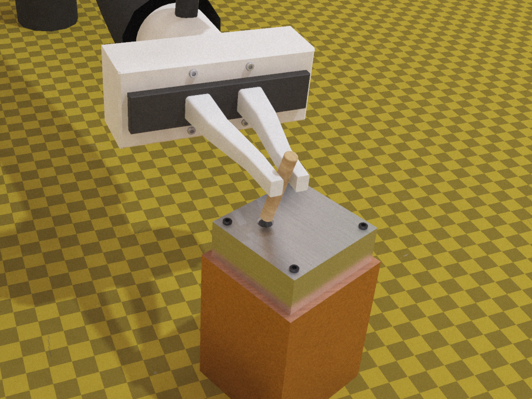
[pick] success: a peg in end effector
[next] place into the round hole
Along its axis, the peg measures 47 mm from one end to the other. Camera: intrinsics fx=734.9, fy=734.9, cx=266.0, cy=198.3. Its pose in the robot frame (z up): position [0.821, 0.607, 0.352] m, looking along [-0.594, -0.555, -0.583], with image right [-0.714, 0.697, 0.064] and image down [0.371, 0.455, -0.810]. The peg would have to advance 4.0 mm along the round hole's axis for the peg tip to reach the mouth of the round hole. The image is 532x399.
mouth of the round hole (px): [265, 222]
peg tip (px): [266, 217]
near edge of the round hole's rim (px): [265, 226]
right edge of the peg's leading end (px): [273, 218]
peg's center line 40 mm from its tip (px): [287, 165]
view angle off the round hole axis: 53°
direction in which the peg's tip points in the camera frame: [-0.25, 0.64, 0.72]
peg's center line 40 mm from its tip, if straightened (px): [271, 152]
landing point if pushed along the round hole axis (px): [266, 223]
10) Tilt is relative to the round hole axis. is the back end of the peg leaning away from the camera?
no
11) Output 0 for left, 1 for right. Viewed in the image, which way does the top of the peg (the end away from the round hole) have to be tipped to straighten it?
0
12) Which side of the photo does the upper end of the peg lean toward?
The right.
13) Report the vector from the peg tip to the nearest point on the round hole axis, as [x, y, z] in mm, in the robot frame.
[-0.2, -0.8, 0.0]
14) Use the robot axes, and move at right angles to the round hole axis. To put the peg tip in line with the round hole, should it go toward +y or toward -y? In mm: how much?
-y, 1 mm
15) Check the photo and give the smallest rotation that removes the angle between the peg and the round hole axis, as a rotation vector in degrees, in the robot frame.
[17, 0, 0]
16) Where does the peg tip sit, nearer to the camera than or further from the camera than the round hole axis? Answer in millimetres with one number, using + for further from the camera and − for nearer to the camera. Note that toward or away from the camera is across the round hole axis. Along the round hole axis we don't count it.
-1
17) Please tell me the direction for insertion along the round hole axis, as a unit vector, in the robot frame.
[0.00, 0.00, -1.00]
